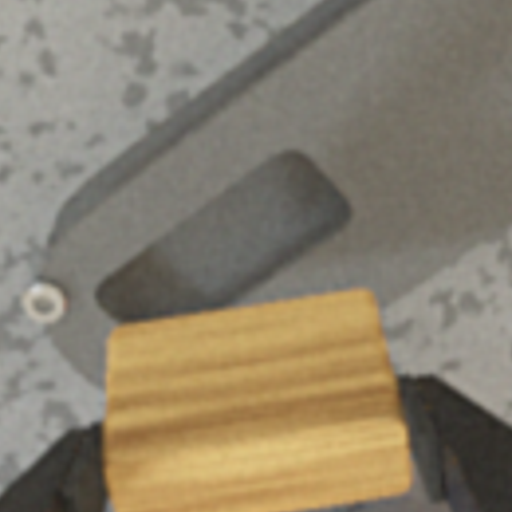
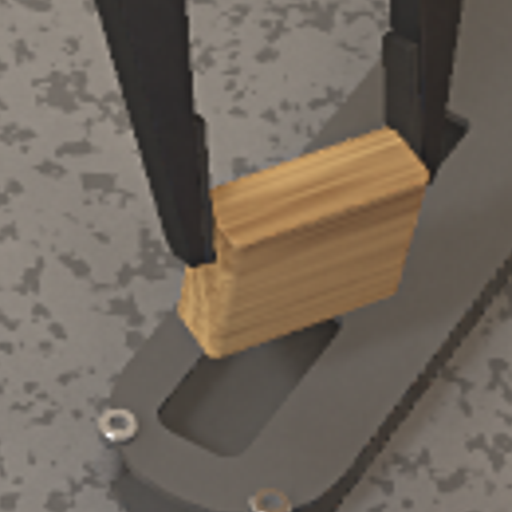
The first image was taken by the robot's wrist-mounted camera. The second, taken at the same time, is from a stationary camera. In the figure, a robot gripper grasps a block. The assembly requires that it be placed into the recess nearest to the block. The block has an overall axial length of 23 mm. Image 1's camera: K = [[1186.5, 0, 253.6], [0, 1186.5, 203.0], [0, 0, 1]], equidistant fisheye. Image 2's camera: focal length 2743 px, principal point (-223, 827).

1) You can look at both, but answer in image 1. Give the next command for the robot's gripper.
Roll the block 30.2° counterclockwise, as seen from its tail end. Move the block 2.1 mm left and 2.2 mm towards the camera. Then push it straight in.
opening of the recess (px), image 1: (221, 255)
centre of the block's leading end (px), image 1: (246, 344)
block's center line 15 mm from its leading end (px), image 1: (254, 429)
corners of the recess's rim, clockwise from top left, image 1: (83, 293), (293, 139), (363, 216), (157, 359)
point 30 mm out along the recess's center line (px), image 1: (233, 409)
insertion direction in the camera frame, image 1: [-0.06, -0.51, 0.86]
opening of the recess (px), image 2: (250, 368)
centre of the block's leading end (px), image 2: (287, 300)
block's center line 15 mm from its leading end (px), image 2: (305, 226)
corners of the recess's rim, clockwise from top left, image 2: (266, 276), (350, 317), (235, 464), (148, 420)
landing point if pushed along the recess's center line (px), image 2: (270, 375)
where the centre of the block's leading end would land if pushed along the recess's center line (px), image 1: (239, 268)
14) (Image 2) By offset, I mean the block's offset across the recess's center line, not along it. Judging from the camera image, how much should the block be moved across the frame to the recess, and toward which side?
3.0 mm toward the left
